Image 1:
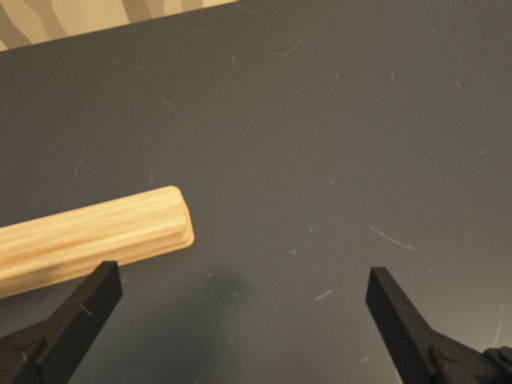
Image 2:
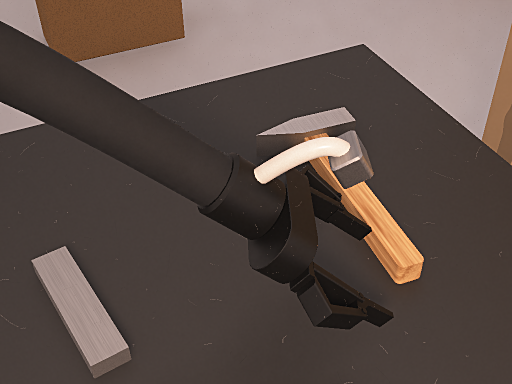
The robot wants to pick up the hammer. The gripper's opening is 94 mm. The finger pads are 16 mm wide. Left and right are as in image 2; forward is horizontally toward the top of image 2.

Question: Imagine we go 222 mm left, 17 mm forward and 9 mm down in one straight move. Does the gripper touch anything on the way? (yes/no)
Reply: no
